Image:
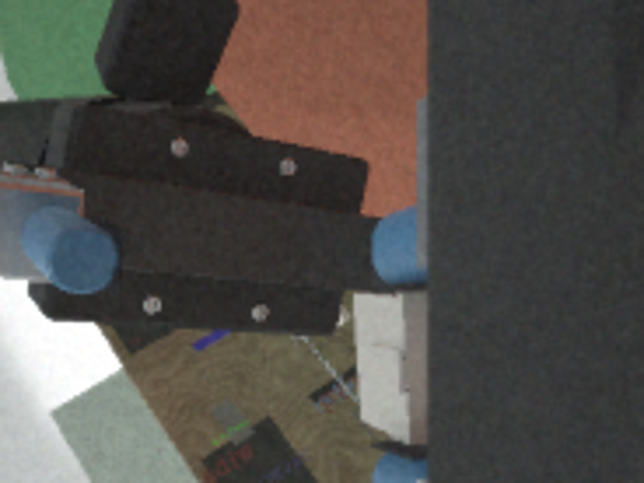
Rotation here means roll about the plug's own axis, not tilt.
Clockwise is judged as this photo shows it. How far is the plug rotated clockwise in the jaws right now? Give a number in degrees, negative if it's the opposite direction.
-6
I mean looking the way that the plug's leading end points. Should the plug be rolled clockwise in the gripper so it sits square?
yes
